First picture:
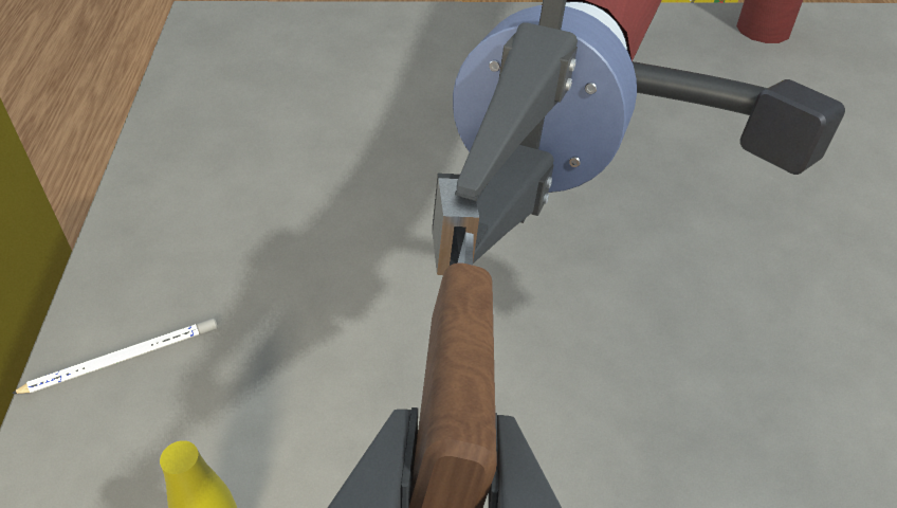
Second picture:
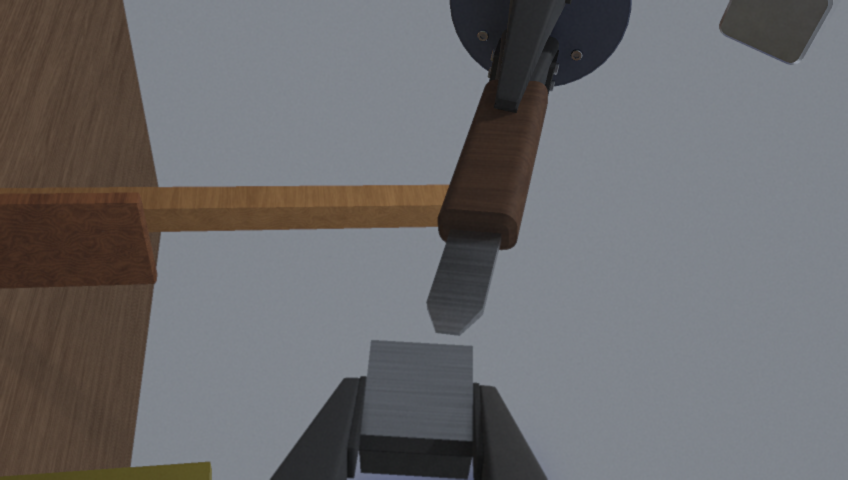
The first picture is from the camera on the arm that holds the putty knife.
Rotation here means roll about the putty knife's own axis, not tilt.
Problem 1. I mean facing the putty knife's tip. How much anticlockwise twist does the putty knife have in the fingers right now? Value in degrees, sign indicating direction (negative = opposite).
11

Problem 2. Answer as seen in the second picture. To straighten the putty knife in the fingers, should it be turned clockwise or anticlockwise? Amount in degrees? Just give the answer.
11° clockwise

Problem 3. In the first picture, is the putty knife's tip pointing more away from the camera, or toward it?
away

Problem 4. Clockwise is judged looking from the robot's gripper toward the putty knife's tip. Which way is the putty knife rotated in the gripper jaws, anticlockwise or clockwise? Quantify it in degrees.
11° clockwise

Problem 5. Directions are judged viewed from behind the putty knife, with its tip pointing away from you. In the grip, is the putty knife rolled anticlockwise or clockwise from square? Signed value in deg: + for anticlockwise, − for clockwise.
-11
